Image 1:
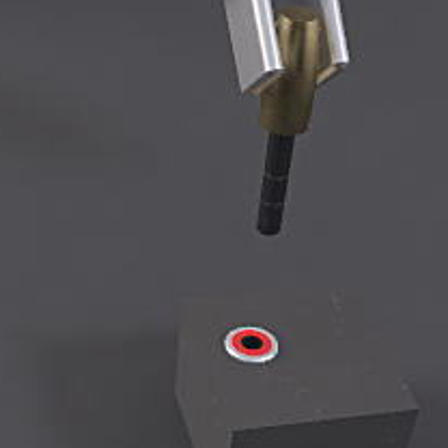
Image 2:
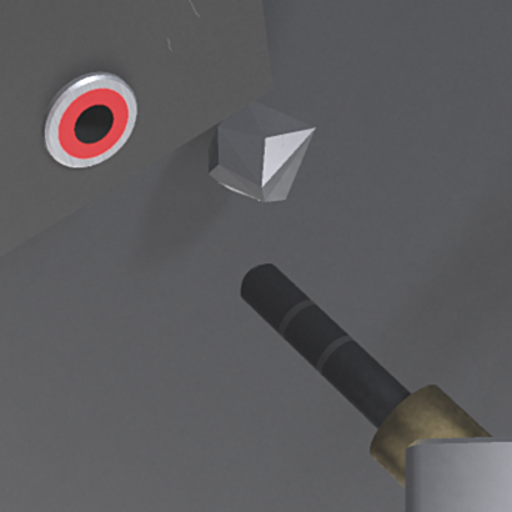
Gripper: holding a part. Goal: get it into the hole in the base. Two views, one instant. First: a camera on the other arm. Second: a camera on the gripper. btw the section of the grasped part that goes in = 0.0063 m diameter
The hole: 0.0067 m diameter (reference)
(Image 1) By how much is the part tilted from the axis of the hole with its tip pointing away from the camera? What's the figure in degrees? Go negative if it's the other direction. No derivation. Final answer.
0

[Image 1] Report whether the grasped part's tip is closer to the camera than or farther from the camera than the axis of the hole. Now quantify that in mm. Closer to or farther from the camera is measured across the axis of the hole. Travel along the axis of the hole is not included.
0 mm

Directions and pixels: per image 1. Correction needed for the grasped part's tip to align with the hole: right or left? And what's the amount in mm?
0 mm

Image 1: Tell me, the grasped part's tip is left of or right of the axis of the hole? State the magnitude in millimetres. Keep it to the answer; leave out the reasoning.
0 mm
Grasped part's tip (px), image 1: [267, 231]
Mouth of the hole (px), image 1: [251, 342]
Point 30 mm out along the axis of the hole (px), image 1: [264, 253]
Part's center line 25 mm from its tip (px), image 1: [281, 141]
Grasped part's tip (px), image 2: [254, 277]
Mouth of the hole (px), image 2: [94, 124]
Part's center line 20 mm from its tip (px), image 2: [352, 371]
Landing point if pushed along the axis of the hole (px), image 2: [93, 124]
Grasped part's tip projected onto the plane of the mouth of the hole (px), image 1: [251, 342]

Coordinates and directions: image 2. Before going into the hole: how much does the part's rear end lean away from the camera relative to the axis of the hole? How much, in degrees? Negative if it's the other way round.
0

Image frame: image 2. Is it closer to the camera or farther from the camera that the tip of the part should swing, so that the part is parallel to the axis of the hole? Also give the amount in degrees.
0°
